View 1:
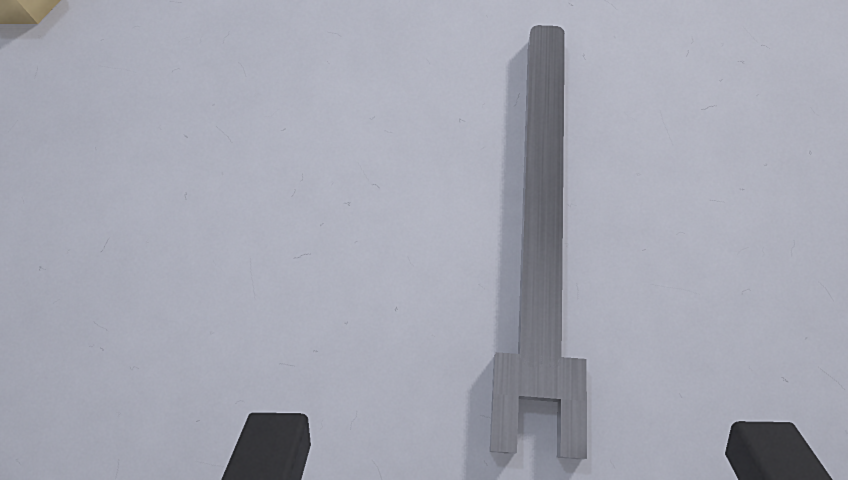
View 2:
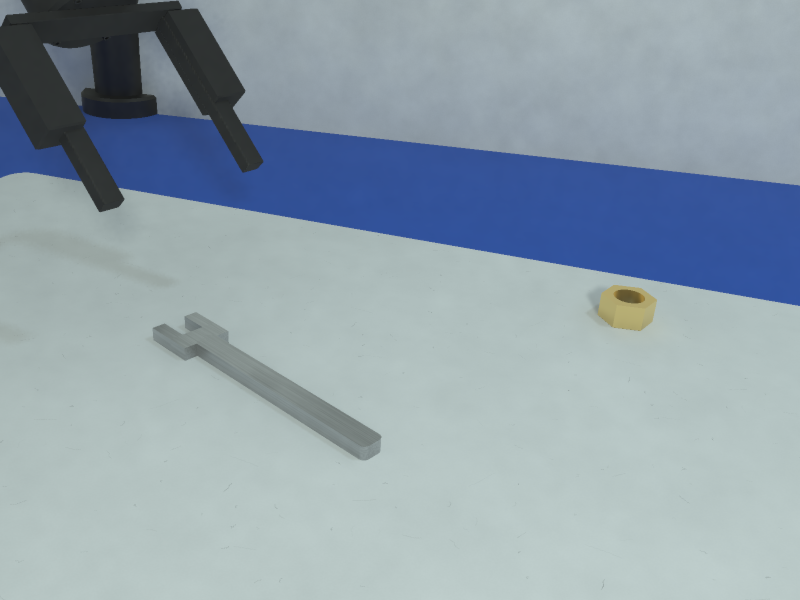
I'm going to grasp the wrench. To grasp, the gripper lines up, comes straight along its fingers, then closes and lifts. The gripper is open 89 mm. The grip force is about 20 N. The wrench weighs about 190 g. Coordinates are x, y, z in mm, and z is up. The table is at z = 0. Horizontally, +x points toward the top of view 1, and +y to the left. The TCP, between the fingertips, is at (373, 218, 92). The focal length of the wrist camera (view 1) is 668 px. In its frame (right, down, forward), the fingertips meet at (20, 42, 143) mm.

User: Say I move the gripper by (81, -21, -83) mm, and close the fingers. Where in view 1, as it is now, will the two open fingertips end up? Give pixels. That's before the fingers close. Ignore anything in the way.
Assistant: (420, 223) and (660, 225)

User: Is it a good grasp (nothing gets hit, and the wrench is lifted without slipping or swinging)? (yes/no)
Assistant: yes

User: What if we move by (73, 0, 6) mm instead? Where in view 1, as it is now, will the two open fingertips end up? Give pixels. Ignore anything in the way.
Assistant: (322, 120) and (690, 120)

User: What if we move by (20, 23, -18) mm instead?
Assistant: (239, 355) and (593, 360)

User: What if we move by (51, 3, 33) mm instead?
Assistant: (278, 148) and (737, 149)

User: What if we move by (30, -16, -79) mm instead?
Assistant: (405, 359) and (668, 363)

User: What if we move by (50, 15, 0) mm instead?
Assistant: (261, 218) and (631, 220)

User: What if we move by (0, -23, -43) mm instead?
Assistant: (423, 443) and (751, 449)
